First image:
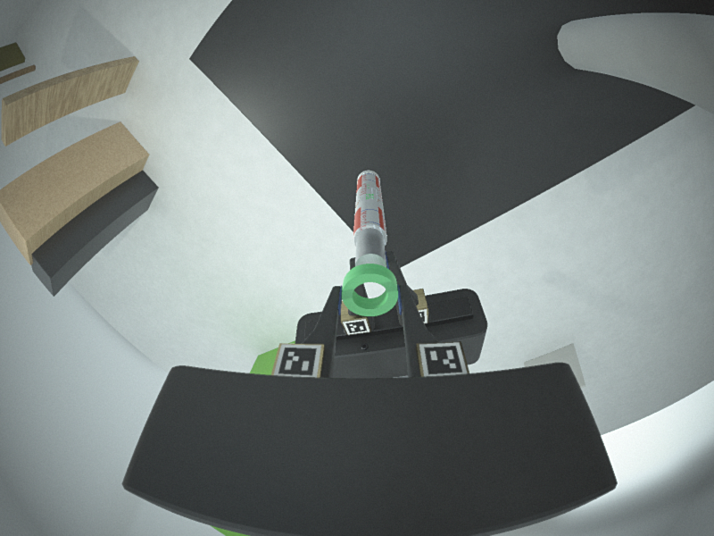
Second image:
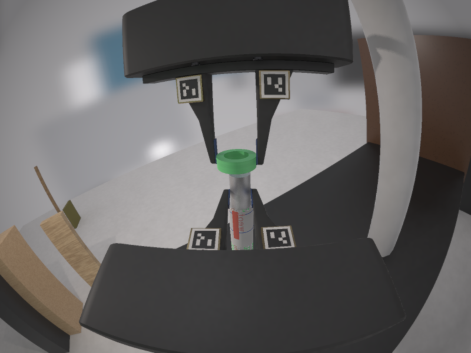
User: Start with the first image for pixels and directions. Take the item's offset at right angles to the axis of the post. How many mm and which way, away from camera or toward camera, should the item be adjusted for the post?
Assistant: 5.8 mm toward the camera.

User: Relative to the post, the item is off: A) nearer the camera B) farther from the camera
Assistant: B

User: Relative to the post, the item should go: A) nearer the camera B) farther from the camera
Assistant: A
